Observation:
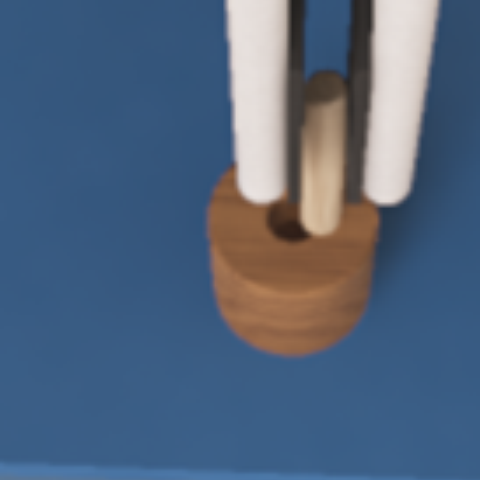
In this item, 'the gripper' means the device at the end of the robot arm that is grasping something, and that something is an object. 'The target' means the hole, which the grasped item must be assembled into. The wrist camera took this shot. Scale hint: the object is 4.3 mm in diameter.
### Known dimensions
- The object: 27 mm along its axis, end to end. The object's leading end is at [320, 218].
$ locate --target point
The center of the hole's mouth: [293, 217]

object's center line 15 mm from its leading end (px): [324, 150]
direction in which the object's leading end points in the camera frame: [0.00, 0.19, 0.98]
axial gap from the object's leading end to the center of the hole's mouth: 3.7 mm
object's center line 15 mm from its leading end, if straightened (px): [324, 147]
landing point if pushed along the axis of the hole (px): [320, 233]
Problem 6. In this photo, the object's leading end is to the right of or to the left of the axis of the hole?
right
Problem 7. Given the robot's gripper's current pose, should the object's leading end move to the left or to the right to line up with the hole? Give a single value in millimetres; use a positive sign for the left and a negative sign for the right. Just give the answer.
3.1
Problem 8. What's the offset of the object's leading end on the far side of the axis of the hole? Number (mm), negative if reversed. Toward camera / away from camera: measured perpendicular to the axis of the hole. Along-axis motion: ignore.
-2.0
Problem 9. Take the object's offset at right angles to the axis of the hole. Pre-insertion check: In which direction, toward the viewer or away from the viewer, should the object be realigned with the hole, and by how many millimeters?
Away from the viewer, 2.0 mm
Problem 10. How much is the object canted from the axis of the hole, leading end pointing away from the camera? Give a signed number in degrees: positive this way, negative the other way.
1
